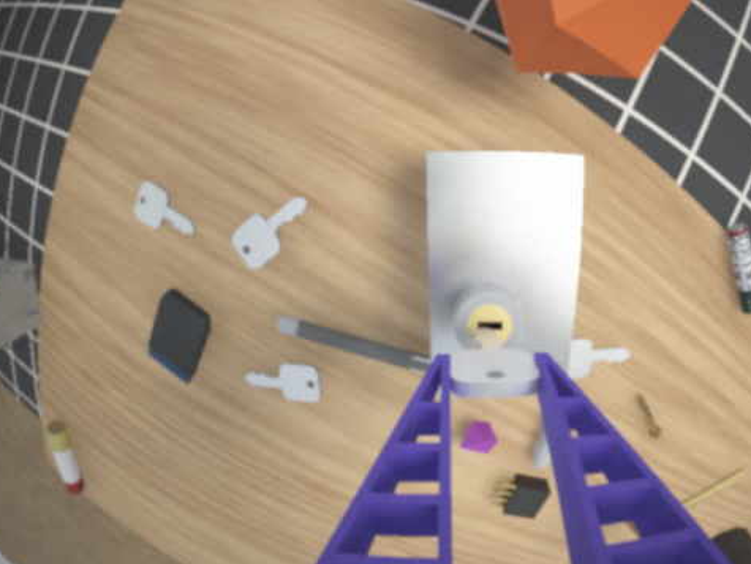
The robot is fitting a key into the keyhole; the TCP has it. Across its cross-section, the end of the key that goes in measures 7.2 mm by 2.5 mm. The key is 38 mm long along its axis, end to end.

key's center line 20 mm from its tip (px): (489, 357)
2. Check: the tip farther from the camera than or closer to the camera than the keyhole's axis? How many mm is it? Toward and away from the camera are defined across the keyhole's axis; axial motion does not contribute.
0.9 mm farther
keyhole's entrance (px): (489, 326)
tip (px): (482, 332)
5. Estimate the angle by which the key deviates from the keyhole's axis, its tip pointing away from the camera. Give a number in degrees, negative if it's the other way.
4
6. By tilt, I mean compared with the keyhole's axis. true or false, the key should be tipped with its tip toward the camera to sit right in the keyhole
true
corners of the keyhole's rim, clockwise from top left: (477, 321), (502, 321), (502, 330), (477, 330)
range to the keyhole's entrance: 11.8 cm
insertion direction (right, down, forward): [-0.02, -0.33, 0.94]
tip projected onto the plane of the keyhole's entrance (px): (482, 330)
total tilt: 4°
